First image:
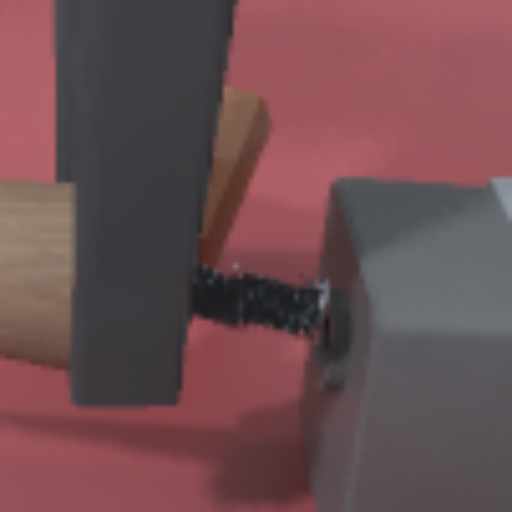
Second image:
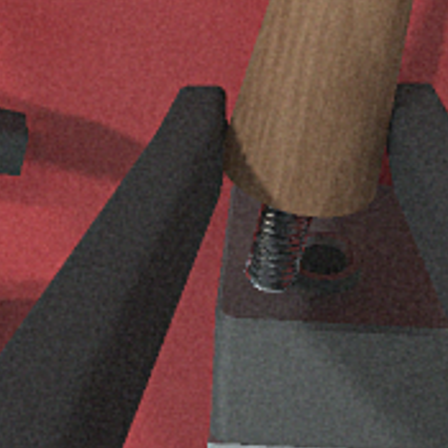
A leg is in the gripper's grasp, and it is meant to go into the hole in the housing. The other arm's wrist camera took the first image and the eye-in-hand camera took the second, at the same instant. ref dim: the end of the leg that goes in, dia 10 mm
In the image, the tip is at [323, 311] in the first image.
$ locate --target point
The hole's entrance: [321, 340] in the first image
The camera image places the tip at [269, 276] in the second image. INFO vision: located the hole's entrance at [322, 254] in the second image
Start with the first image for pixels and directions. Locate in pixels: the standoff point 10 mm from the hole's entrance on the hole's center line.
[259, 338]

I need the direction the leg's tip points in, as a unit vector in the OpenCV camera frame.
[0.99, 0.13, 0.10]

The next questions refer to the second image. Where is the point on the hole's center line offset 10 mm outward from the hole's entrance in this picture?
[326, 211]

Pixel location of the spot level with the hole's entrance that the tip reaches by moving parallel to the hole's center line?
[268, 288]

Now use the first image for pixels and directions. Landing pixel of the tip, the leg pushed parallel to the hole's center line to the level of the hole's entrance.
[340, 311]

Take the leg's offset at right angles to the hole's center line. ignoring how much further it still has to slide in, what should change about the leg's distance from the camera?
make it farther

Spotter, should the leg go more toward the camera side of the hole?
No

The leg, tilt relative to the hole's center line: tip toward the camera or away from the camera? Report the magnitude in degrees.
Toward, 8 degrees

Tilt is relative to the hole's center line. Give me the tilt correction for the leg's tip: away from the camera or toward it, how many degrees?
Away from the camera, 8°

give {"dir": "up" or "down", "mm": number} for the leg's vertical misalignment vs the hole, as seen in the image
{"dir": "up", "mm": 4.5}

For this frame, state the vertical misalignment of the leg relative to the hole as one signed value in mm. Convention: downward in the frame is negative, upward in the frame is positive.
+4.5 mm

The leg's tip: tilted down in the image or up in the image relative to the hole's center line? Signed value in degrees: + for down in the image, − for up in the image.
5

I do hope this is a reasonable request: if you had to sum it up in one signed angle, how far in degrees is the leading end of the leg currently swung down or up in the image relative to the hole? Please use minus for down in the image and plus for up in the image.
-5°
